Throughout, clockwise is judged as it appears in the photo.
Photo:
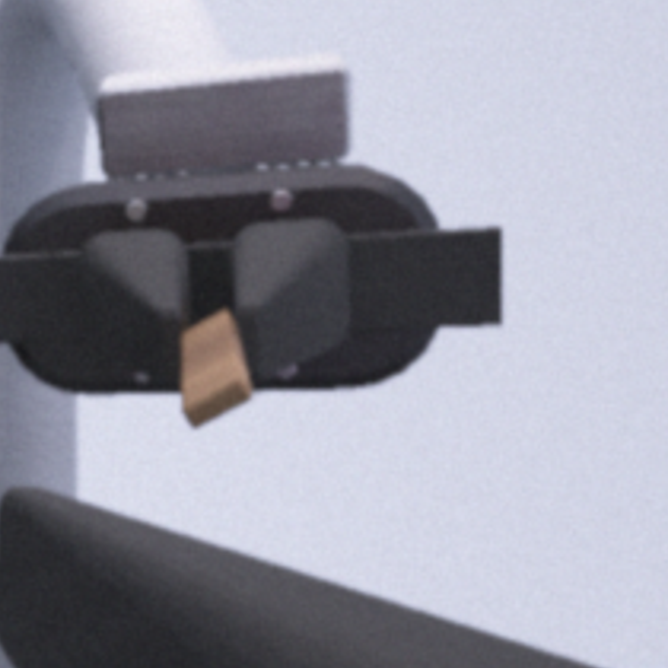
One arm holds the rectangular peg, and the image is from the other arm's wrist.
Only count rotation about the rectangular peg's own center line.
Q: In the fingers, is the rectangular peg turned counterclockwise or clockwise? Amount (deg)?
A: 29° counterclockwise
